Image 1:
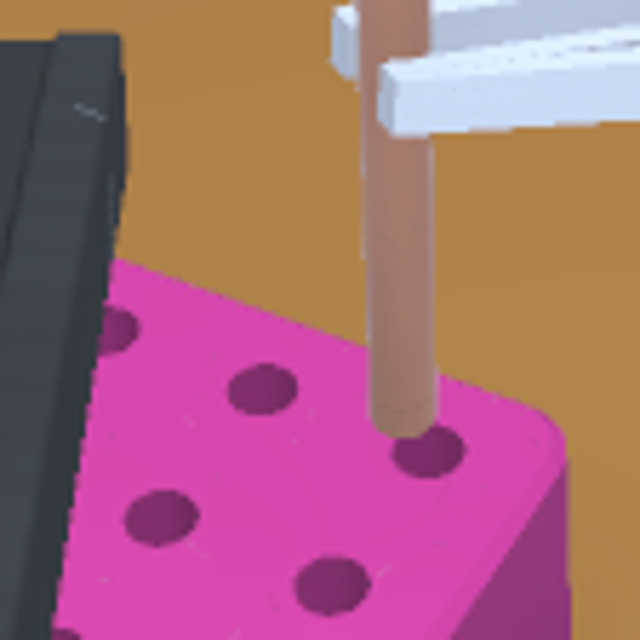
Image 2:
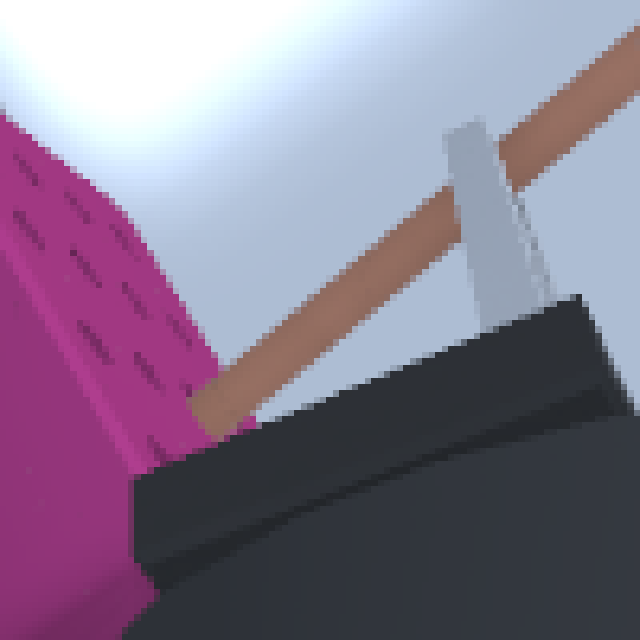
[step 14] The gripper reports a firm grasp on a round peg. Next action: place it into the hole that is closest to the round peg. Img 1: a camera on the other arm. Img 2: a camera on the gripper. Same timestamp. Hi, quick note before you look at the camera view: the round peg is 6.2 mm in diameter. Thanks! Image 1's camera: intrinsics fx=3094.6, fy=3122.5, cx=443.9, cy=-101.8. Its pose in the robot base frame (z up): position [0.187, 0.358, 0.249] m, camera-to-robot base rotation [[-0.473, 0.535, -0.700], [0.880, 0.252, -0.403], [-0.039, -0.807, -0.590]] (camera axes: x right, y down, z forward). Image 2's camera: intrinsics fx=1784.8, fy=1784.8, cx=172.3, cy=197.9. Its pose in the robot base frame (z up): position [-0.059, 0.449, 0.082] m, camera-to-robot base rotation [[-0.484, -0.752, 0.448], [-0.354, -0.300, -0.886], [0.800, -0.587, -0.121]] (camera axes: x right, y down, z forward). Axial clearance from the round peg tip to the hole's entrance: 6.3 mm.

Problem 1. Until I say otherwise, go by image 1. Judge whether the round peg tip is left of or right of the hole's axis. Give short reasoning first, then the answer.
Tip at (402, 412), hole at (428, 451)
Gap along the axis ≈ 6.3 mm
Pushed straight in, it lands at (406, 461)
Its miss has a component of 22.8 px left
Scale that way ≈ 10.7 px/mm
Offset = 22.8 / 10.7 = 2.1 mm
So: left

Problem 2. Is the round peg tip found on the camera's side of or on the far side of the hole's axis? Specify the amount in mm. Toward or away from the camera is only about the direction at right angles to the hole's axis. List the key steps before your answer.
Image 1: tip at (402, 412), hole at (428, 451)
Image 2: tip at (204, 419), hole at (166, 462)
Let g be the gap along the axis, d the offset away from image 1's camera, and s the offset to the right in image 1
s ≈ -2.1 mm
In image 1 it looks 3.6 mm out along the axis: 0.69 g + 0.72 d = 3.6
In image 2 it looks -1.5 mm across the axis (down is positive): 0.98 d + 0.2 s = -1.5
Solving: g = 6.4 mm, d = -1.1 mm
So: camera's side, 1.1 mm

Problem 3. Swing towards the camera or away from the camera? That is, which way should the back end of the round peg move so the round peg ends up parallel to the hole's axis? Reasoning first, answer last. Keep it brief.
Tip at (402, 412)
30 mm back along its center line: (397, 182)
If it were straight, that would be at (386, 164)
The difference has a component of 18.1 px towards the camera
At about 7.73 px/mm, that's 18.1 / 7.73 = 2.3 mm
Its back end leans asin(2.3 / 30) = 4° that way, so its tip points away from the camera
So: away

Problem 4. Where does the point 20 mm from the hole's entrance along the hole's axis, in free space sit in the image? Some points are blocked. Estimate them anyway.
(418, 293)

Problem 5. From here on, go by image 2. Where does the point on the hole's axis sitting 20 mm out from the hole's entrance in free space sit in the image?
(302, 365)

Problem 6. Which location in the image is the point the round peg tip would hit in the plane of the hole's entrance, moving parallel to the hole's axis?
(161, 450)

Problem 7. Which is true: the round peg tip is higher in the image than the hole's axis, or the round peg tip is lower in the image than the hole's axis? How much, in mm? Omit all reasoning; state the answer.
higher, 1.5 mm
